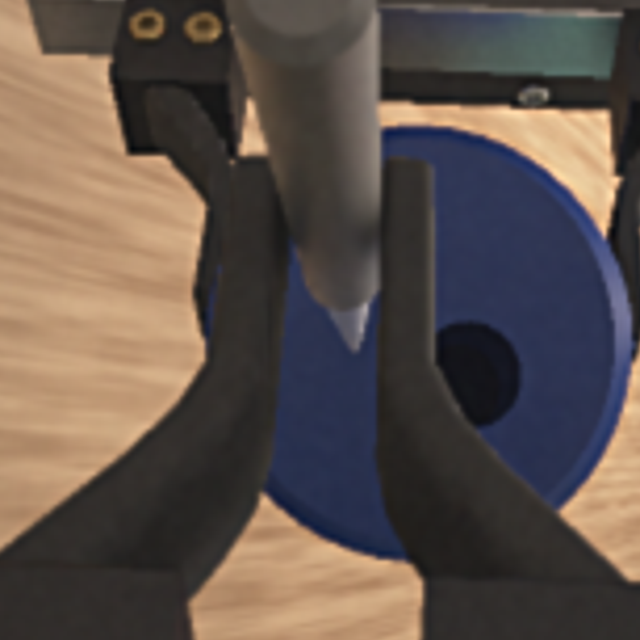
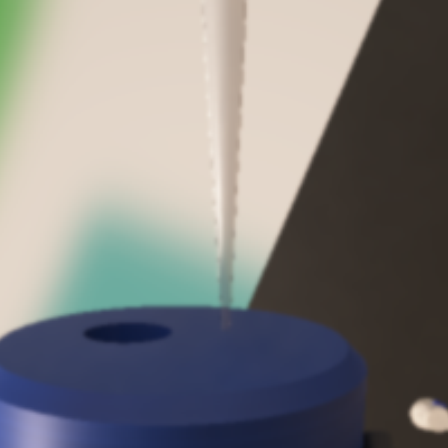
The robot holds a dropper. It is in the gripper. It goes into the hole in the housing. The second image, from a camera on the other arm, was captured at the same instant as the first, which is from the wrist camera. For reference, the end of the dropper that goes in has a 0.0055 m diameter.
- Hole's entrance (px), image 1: [468, 374]
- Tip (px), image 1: [354, 347]
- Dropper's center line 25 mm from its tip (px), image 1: [348, 309]
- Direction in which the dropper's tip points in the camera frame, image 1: [0.02, 0.36, 0.93]
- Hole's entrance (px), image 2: [127, 332]
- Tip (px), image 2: [225, 329]
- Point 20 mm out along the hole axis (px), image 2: [123, 181]
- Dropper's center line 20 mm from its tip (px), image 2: [225, 174]
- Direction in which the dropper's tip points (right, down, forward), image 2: [0.02, 0.94, 0.35]
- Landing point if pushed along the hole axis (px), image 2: [225, 336]
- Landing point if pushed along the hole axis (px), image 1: [354, 348]
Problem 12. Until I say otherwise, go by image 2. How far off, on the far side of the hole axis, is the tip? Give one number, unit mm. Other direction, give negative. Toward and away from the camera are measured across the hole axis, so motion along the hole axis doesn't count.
-2.7
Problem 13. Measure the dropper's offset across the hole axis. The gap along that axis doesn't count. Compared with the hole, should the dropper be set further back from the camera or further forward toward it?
Further back
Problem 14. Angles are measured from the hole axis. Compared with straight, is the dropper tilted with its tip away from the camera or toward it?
It's tilted with its tip away from the camera.
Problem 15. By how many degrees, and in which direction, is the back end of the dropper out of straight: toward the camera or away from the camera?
5°, toward the camera
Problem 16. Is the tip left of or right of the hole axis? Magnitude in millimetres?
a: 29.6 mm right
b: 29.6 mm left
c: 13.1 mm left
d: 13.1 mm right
d
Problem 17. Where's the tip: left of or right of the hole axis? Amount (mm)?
Right, 13.1 mm
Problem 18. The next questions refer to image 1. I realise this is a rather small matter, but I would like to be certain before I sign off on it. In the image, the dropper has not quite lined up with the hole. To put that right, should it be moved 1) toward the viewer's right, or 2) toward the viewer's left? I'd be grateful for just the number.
1
